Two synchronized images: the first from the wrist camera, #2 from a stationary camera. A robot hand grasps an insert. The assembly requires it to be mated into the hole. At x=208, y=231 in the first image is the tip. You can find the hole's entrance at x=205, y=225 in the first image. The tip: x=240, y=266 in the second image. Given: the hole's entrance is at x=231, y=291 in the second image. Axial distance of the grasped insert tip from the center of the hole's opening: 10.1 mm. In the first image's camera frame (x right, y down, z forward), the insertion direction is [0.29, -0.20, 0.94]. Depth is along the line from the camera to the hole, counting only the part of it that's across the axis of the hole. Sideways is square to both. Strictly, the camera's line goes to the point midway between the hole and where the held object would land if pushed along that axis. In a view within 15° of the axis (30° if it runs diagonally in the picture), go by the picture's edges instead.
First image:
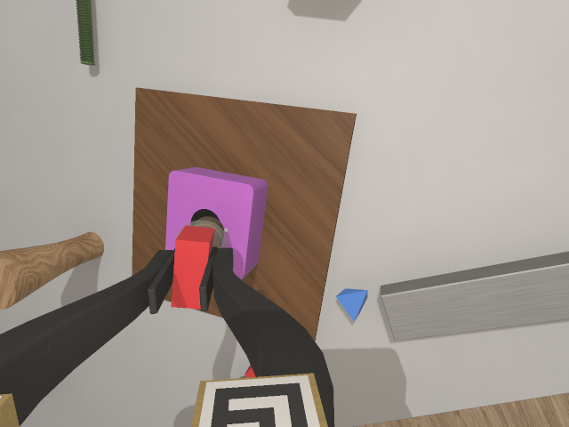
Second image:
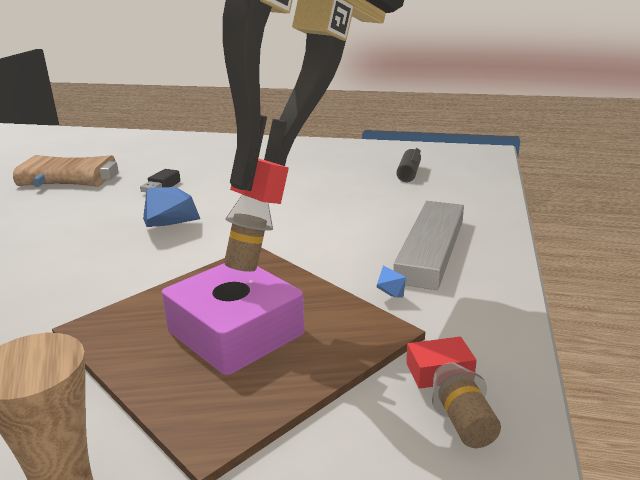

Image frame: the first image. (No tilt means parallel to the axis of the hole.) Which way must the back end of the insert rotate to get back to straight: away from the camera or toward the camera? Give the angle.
Away from the camera, 19°
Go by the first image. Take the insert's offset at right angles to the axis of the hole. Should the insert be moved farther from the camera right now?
Yes
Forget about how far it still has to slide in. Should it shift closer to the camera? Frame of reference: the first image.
No
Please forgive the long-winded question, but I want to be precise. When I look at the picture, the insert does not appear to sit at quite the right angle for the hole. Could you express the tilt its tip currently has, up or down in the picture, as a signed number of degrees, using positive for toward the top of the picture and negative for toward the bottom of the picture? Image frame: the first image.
+11°
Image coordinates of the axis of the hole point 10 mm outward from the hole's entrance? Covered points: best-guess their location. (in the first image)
x=195, y=230
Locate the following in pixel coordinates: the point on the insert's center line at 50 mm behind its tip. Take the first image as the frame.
x=190, y=273
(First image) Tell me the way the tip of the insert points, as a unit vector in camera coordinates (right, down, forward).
[-0.09, -0.23, 0.97]
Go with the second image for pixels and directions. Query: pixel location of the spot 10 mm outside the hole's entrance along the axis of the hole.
x=229, y=272
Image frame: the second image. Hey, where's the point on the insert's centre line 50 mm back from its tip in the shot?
x=262, y=163
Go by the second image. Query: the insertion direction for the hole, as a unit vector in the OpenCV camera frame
[0.02, 0.90, 0.45]
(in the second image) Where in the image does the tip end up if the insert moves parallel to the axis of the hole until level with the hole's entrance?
x=241, y=285
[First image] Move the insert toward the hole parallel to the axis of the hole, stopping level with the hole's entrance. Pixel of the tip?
x=217, y=226
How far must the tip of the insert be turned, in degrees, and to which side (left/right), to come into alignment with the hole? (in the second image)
17 degrees, right
